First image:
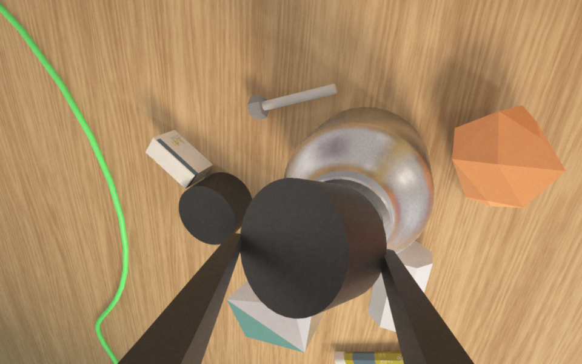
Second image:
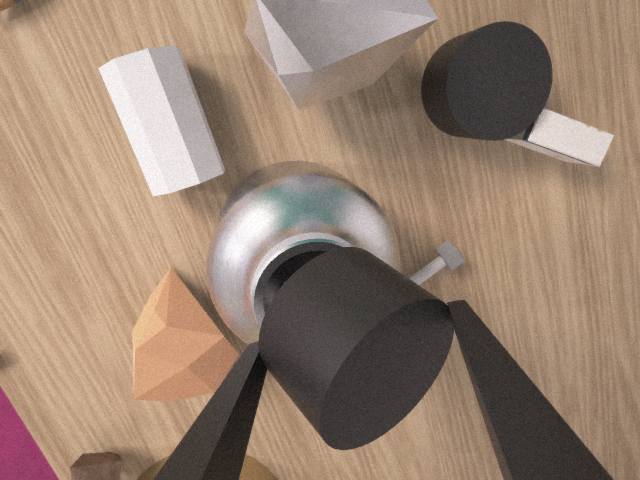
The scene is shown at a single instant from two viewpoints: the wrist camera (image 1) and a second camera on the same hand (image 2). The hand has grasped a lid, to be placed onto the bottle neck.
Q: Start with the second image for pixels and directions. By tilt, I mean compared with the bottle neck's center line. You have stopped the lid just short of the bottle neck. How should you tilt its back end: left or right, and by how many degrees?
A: Left, 22°
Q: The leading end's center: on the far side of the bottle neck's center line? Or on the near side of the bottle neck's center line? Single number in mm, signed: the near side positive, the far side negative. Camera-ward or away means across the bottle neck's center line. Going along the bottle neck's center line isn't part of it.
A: 1
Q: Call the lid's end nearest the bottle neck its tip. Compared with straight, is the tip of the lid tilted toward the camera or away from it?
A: The tip is tilted 22° toward the camera.
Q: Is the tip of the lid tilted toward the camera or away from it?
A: toward
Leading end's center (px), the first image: [331, 240]
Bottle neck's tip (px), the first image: [342, 222]
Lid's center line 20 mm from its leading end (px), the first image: [305, 243]
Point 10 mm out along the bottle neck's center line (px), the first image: [338, 232]
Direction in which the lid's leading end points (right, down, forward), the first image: [0.63, 0.08, 0.77]
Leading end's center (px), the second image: [325, 315]
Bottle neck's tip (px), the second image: [315, 300]
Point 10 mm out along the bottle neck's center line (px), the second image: [319, 312]
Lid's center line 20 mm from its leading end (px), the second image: [365, 351]
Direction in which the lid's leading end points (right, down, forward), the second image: [-0.58, -0.43, 0.69]
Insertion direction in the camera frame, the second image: [-0.14, -0.27, 0.95]
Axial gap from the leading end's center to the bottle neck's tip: 16 mm
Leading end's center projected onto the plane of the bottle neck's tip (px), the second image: [319, 296]
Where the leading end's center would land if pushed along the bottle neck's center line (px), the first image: [338, 223]
